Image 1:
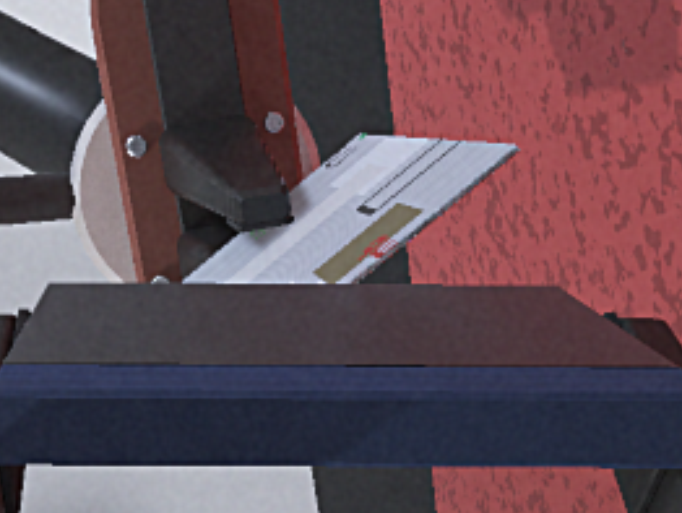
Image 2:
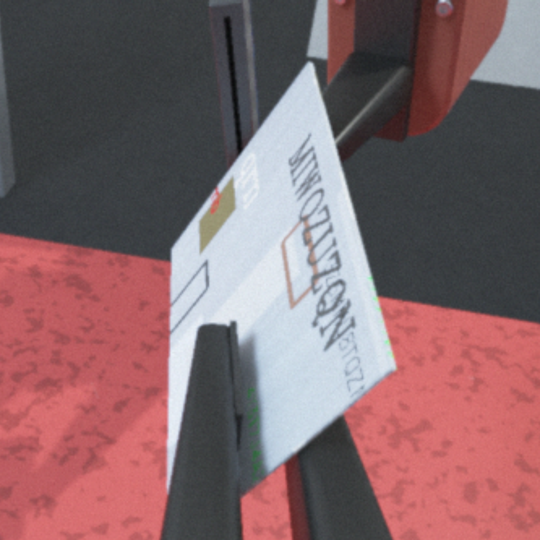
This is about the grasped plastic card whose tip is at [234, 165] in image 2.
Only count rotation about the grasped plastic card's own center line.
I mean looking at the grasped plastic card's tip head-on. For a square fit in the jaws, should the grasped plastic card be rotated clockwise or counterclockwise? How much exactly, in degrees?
29.9° clockwise
